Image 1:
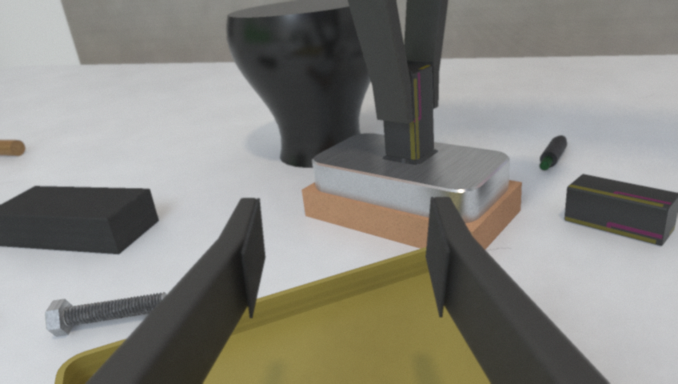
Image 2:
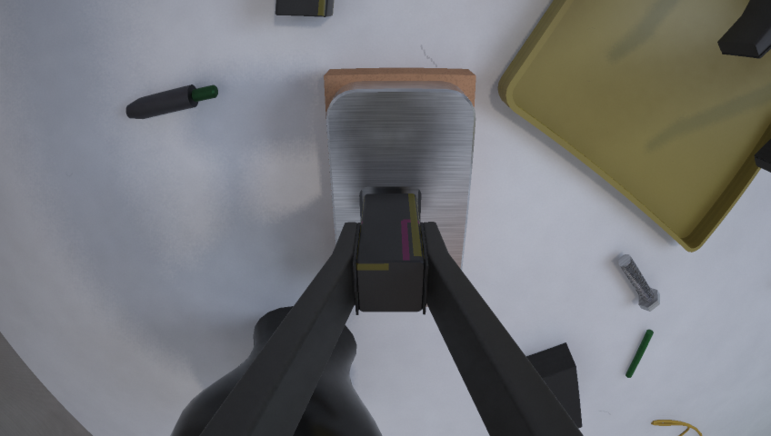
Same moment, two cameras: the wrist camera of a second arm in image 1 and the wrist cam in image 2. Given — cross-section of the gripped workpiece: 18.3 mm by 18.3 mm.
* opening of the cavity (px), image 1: [410, 154]
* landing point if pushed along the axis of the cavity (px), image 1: [410, 154]
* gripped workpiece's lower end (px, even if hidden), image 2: [390, 216]
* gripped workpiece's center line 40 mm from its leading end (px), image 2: [390, 285]
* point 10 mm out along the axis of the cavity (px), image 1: [409, 135]
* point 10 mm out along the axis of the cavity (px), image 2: [390, 228]
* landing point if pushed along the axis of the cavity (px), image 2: [390, 214]
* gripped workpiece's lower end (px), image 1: [409, 151]
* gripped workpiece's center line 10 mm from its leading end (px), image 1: [409, 132]
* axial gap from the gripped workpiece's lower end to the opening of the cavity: 1 mm
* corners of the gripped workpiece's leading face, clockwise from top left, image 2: [365, 194], [415, 194], [414, 236], [366, 237]
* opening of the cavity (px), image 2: [390, 214]

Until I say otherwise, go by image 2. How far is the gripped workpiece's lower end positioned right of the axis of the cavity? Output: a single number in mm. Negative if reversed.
0

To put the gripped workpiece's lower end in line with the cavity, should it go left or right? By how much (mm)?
0 mm
